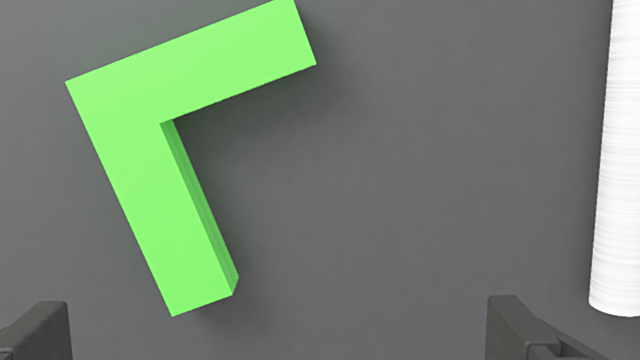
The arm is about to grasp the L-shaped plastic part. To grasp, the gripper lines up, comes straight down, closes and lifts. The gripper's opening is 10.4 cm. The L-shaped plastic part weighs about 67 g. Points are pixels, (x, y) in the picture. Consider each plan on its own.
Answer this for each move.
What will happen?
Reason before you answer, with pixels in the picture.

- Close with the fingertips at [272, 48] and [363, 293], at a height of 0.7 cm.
Way in: a finger hits the L-shaped plastic part at [295, 33].
Answer: A finger hits the L-shaped plastic part on the way in.

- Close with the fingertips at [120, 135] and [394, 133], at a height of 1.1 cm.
Way in: a finger hits the L-shaped plastic part at [95, 147].
Answer: A finger hits the L-shaped plastic part on the way in.
